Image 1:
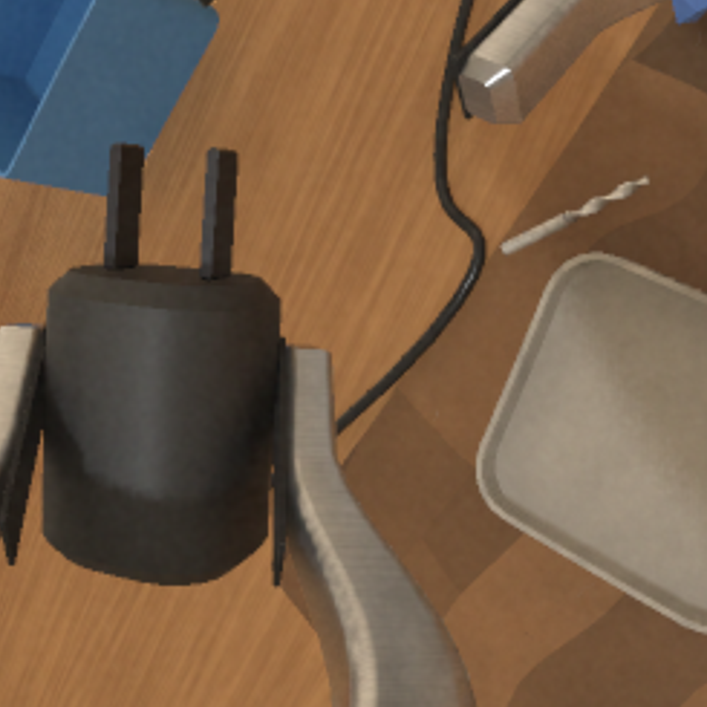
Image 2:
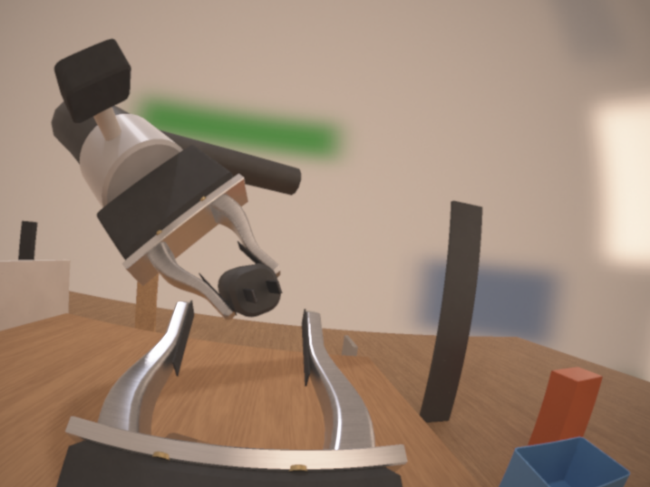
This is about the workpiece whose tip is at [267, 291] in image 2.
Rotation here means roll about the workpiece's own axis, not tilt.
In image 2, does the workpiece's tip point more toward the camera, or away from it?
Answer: Toward

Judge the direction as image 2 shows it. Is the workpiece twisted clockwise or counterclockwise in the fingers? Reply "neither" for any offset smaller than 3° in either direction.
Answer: Clockwise
